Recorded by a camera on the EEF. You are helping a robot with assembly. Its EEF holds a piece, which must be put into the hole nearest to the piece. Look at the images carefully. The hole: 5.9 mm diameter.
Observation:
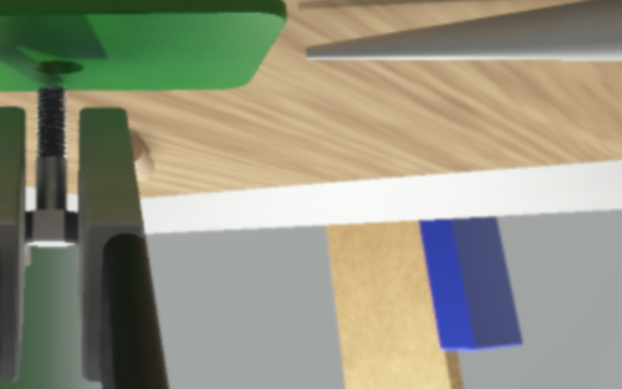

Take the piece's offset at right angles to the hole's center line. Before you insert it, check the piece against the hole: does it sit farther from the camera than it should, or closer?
Farther
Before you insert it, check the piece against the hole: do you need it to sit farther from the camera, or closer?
Closer
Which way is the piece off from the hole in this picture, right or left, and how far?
Left, 0.9 mm
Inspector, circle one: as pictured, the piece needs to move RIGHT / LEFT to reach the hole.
Right
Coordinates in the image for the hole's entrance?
(57, 67)
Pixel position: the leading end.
(52, 88)
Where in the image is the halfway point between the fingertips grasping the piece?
(52, 175)
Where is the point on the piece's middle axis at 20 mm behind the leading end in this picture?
(51, 224)
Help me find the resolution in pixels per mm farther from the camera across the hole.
1.7
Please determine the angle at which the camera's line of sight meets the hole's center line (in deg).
75°
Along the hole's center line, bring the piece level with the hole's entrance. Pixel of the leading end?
(52, 82)
